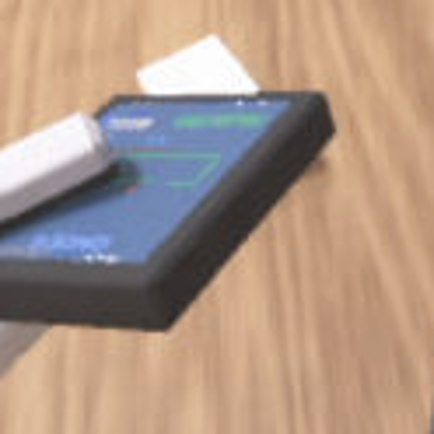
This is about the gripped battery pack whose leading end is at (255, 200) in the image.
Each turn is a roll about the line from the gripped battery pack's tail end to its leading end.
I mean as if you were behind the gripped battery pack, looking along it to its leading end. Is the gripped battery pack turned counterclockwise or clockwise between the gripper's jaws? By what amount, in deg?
Counterclockwise, 10°
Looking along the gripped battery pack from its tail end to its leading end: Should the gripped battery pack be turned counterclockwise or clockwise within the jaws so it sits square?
Clockwise
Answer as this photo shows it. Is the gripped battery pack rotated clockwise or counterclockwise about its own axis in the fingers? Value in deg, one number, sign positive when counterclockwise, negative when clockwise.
-10
